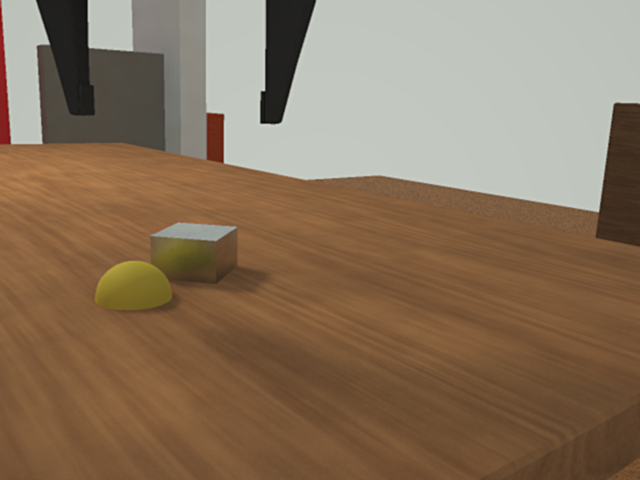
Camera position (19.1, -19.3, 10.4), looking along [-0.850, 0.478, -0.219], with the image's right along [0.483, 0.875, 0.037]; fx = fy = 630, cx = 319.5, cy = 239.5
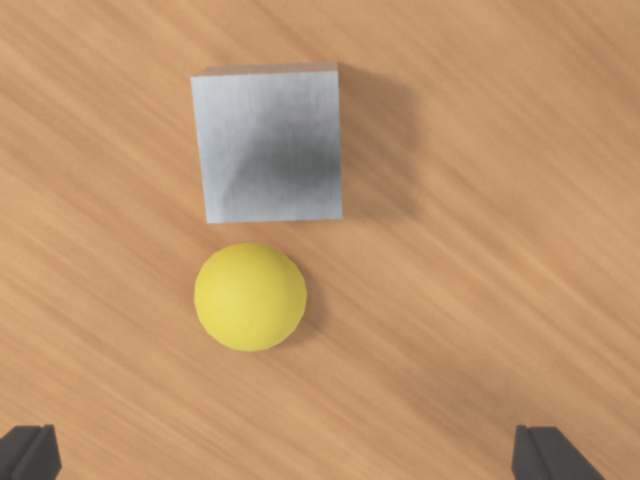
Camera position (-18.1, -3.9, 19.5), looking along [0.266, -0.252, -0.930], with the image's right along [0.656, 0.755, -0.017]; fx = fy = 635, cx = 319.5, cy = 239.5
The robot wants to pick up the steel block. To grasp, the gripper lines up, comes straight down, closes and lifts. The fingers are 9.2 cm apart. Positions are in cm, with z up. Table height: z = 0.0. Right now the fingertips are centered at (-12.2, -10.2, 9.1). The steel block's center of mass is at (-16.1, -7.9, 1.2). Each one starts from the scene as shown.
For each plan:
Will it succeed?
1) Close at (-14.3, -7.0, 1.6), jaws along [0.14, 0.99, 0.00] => No.
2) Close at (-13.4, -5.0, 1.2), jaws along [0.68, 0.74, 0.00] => No.
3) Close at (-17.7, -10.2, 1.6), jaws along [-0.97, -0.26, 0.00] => No.
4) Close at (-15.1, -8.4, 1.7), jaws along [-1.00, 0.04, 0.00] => Yes.
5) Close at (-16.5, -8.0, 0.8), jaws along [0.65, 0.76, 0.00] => Yes.
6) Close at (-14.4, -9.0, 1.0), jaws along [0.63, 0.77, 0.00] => Yes.
